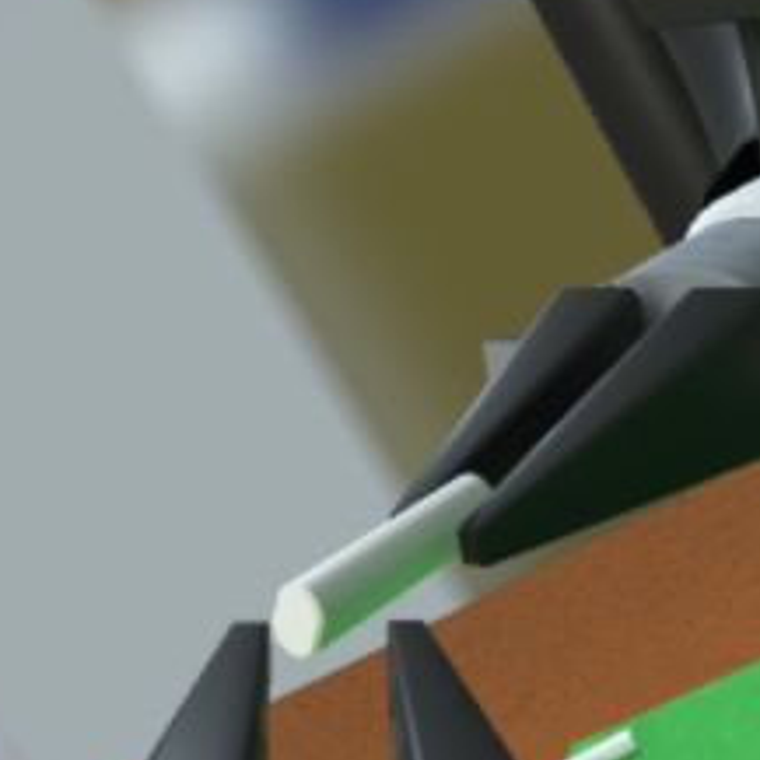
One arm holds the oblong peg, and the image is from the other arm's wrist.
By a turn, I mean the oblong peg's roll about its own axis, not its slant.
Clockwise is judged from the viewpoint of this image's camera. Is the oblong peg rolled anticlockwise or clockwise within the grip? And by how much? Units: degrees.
Clockwise, 26.3 degrees
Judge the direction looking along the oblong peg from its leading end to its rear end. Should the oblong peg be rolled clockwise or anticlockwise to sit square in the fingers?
Anticlockwise
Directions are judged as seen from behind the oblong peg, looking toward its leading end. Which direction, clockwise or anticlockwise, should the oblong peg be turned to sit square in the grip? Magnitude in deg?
Clockwise, 26.3 degrees
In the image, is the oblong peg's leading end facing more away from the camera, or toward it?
Toward
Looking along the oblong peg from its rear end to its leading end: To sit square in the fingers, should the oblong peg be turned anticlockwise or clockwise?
Clockwise
